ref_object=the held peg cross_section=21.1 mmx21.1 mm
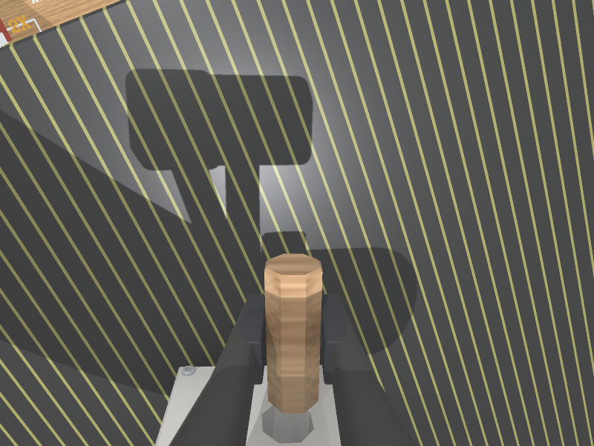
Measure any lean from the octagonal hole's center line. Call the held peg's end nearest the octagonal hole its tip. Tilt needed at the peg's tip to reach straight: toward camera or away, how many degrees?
Toward, 6°
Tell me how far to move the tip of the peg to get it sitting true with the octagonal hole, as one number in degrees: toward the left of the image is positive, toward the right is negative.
4°
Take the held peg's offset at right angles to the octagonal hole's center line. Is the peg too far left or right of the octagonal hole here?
right
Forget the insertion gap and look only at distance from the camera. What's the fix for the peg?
Move it toward the camera.
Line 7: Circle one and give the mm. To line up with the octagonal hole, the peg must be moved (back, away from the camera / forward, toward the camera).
Forward, toward the camera, 5.2 mm
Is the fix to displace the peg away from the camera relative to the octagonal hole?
No
